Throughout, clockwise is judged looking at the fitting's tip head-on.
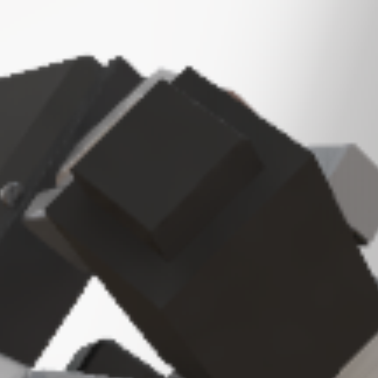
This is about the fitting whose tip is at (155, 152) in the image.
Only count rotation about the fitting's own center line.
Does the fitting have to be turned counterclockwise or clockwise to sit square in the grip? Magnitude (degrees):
Counterclockwise, 14 deg
